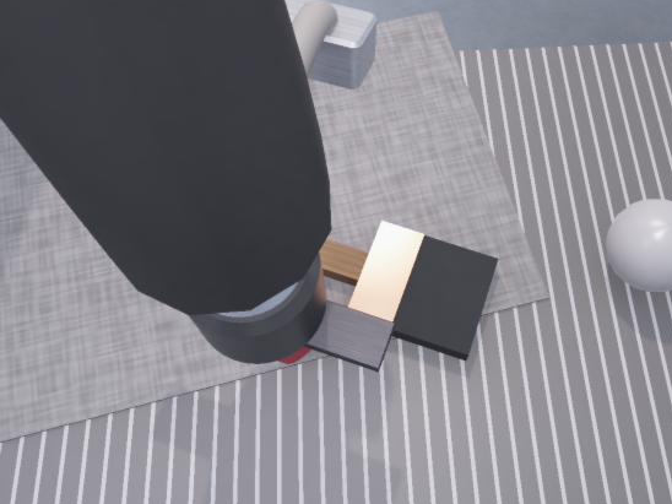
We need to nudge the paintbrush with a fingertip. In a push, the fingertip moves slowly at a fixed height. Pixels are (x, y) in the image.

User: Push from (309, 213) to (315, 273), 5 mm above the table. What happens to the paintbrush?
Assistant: It slides, and turns counterclockwise by about 20° (seen from above).
